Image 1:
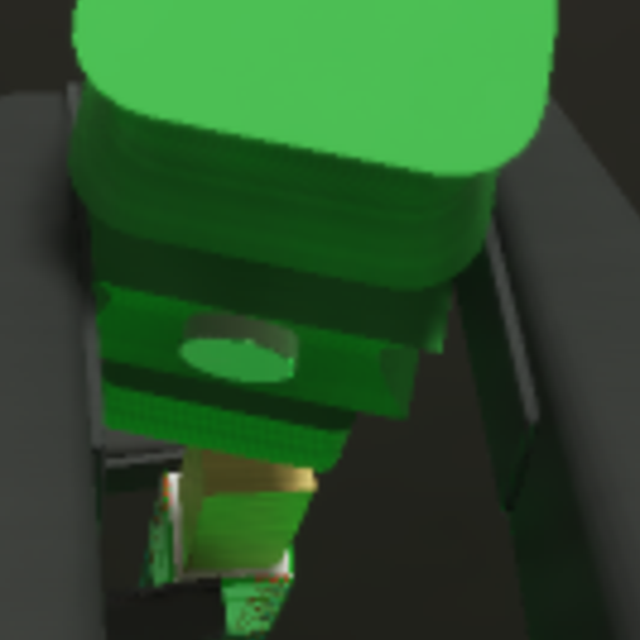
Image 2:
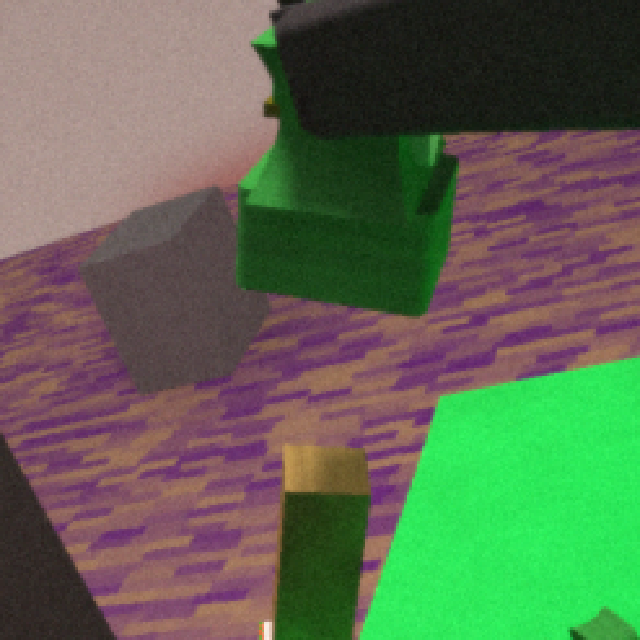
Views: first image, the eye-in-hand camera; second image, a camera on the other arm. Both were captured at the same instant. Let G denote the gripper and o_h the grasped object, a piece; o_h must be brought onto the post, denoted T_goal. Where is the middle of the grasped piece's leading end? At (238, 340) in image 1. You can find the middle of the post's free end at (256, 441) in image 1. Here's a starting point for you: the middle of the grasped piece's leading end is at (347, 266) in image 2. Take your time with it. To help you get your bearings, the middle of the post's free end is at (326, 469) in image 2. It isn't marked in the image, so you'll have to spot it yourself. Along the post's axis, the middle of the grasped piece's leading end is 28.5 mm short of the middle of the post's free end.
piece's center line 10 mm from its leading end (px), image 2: (354, 178)
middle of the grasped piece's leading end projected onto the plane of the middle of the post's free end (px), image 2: (327, 488)
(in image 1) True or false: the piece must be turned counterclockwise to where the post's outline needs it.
True
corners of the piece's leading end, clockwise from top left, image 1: (146, 209), (376, 256), (333, 476), (92, 425)
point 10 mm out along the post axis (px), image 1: (266, 408)
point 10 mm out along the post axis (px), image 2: (333, 397)
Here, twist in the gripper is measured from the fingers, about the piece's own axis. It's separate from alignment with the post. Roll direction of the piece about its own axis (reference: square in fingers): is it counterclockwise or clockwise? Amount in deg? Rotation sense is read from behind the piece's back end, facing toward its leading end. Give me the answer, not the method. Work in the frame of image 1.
clockwise, 16°
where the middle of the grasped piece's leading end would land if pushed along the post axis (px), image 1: (211, 442)
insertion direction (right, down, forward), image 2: [0.00, 0.84, 0.54]
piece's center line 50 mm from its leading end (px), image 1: (307, 64)
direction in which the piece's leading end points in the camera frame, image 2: [0.00, 0.84, 0.54]
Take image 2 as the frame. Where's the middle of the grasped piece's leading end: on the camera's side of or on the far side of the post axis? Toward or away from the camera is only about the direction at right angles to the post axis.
camera's side
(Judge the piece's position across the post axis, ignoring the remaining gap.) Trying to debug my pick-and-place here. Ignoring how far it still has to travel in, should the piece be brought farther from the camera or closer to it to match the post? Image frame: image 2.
Farther
